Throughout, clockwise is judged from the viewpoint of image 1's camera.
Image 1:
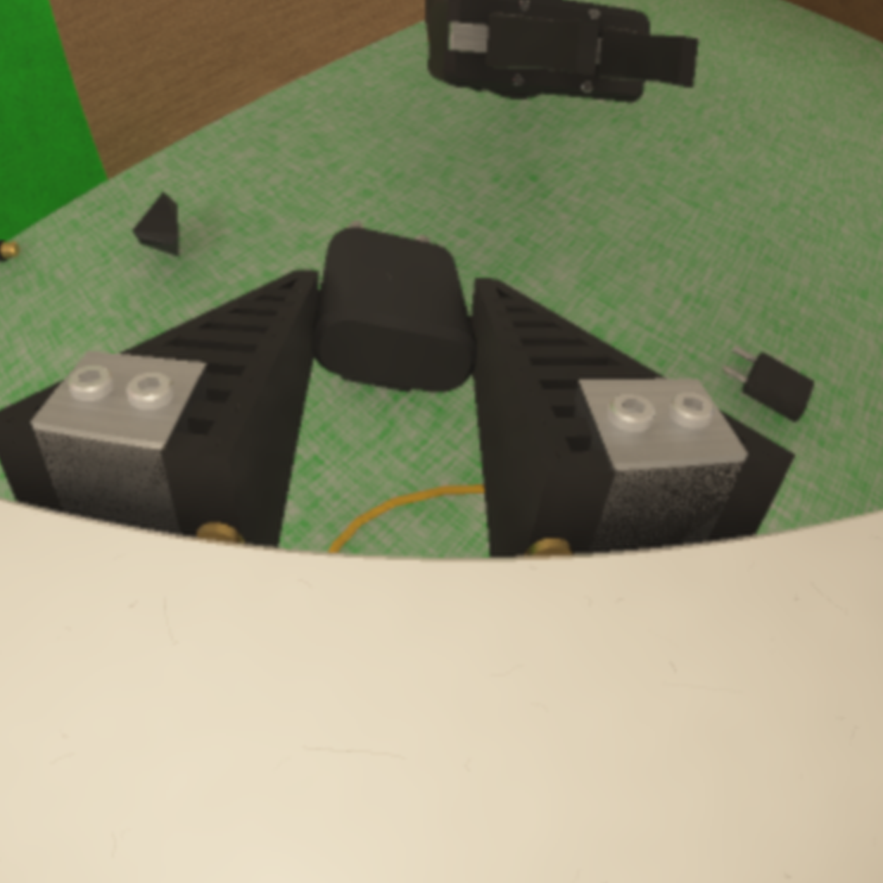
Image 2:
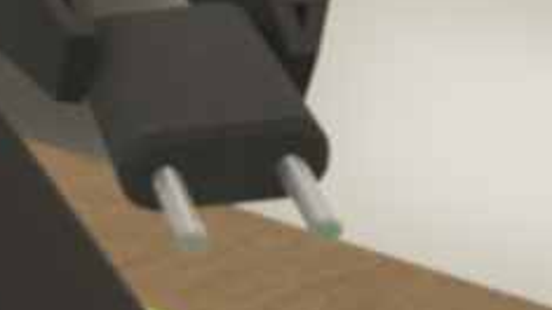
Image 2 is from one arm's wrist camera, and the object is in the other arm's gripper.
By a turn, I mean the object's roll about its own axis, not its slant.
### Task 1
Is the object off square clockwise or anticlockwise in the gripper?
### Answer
clockwise

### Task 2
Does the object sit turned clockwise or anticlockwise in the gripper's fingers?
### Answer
clockwise
